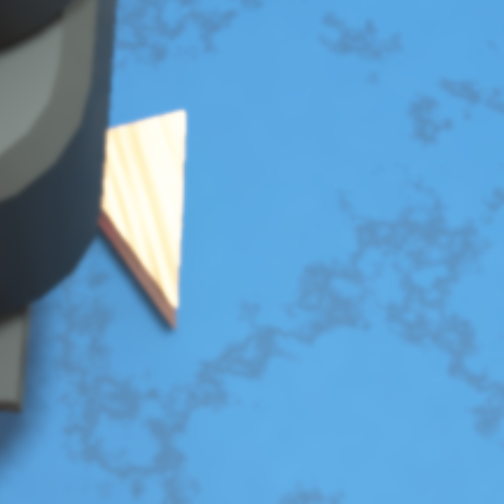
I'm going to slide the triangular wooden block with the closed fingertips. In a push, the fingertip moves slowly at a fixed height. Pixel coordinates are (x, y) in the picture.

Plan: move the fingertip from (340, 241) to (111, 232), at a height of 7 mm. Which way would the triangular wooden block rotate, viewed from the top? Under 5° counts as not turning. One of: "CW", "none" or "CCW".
CW
